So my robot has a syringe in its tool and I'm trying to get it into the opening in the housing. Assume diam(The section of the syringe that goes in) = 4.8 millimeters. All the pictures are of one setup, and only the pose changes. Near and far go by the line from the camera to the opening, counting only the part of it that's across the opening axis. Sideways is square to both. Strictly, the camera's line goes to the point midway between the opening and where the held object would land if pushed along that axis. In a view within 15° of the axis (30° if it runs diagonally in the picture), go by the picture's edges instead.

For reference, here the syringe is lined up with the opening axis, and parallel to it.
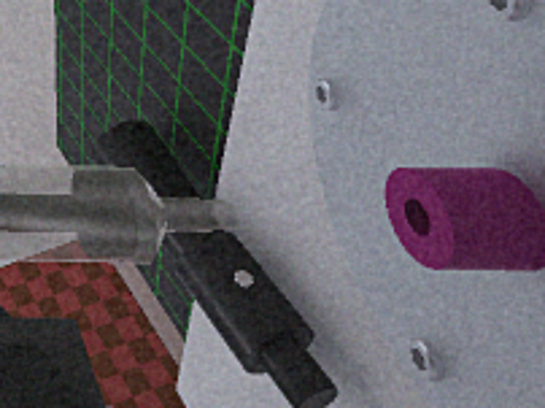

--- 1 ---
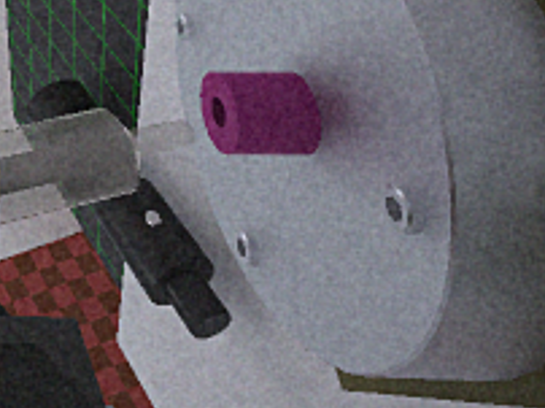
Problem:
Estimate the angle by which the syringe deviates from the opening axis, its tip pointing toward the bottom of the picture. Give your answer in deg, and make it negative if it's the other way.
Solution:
-11.9
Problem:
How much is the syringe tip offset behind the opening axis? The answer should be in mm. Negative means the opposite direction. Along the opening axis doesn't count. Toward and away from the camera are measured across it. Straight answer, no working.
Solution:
-4.1
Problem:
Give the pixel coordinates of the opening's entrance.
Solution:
(218, 112)
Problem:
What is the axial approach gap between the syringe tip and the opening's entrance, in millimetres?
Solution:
7.2 mm

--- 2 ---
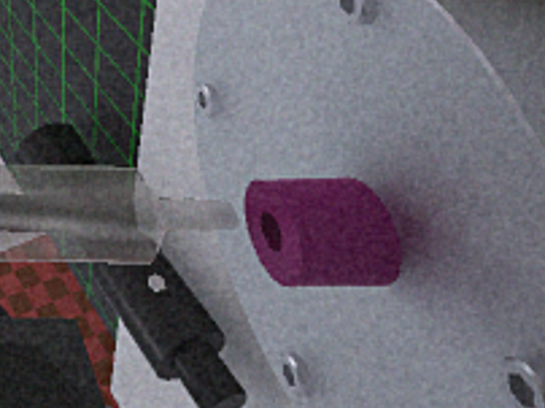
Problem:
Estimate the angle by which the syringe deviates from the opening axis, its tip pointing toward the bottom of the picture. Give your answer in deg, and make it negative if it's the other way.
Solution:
+1.7
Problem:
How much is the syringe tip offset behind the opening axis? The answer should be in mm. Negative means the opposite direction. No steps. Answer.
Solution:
+6.7
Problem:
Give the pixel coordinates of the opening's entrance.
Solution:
(271, 231)
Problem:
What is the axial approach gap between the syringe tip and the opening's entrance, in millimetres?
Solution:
1.8 mm

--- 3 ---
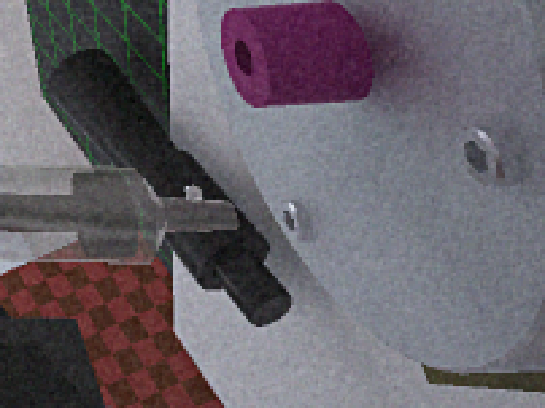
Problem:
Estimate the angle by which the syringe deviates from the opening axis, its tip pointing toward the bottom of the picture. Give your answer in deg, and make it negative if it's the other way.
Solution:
+3.7
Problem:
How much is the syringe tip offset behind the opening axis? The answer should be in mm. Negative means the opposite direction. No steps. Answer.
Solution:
+17.3
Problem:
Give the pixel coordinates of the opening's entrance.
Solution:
(243, 57)
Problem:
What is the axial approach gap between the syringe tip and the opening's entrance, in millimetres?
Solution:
1.2 mm

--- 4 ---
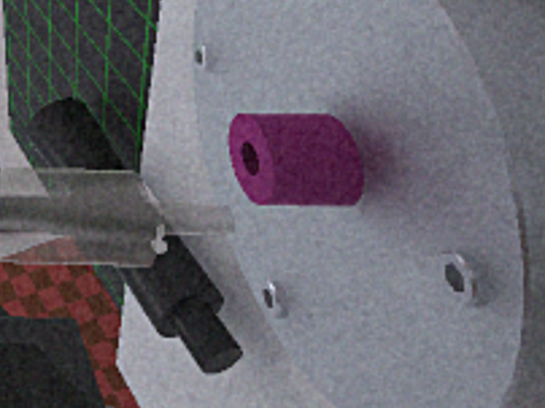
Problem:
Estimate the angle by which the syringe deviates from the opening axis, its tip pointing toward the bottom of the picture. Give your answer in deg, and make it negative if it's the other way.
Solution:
+0.4
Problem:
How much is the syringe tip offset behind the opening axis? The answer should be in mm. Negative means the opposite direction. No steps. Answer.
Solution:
-2.7
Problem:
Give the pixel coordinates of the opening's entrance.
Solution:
(250, 158)
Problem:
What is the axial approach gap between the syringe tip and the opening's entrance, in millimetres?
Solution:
6.4 mm

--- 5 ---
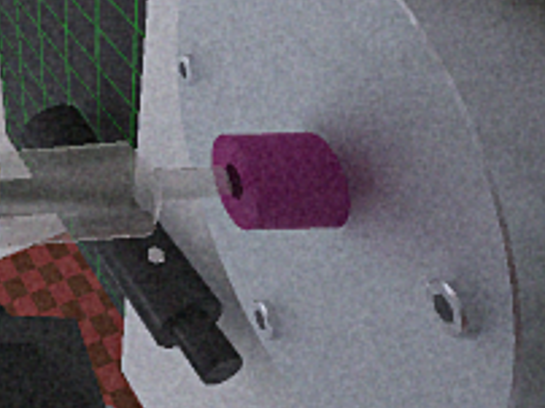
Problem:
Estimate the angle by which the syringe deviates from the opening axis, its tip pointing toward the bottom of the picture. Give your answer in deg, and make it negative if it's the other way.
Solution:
-3.0
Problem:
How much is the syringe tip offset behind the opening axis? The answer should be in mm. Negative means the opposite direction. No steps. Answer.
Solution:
-1.2
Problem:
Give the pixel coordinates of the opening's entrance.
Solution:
(233, 181)
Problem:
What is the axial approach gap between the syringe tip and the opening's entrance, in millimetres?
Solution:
1.8 mm
